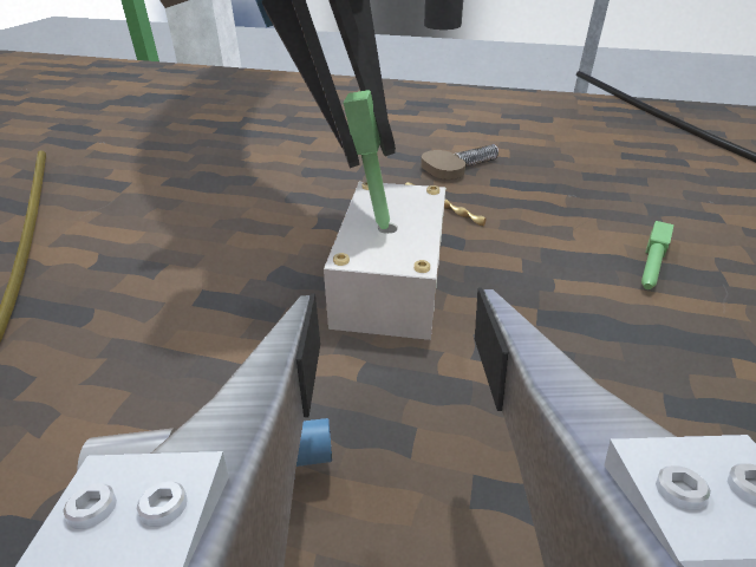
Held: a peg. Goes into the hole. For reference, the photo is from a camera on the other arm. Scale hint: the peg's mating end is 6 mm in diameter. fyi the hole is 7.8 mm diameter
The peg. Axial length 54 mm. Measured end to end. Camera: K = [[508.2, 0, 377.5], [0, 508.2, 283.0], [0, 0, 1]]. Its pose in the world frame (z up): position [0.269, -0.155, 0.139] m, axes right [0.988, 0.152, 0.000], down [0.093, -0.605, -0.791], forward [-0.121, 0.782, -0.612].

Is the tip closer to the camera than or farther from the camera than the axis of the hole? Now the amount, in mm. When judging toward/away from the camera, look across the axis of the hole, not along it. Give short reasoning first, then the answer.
Tip at [384, 227], hole at [387, 227]
Gap along the axis ≈ 0.4 mm
Pushed straight in, it lands at [384, 228]
Its miss has a component of 0.3 px closer to the camera
Scale that way ≈ 1.29 px/mm
Offset = 0.3 / 1.29 = 0.2 mm
Answer: 0.2 mm closer
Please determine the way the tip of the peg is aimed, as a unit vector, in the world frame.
[0.18, 0.02, -0.98]
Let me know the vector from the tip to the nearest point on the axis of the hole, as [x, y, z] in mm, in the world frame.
[1.2, 0.4, 0.0]
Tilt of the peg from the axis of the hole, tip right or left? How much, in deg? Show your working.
Tip at [384, 227]
50 mm back along its center line: [358, 105]
If it were straight, that would be at [385, 103]
The difference has a component of 26.7 px left
At about 2.88 px/mm, that's 26.7 / 2.88 = 9.3 mm
Its tail end leans asin(9.3 / 50) = 11° that way, so its tip points right
Answer: 11 degrees right
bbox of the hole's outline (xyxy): [378, 222, 397, 233]
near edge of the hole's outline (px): [387, 233]
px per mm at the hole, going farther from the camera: 1.3
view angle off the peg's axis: 59 degrees
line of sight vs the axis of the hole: 59 degrees
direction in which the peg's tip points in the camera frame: [0.19, 0.78, 0.60]
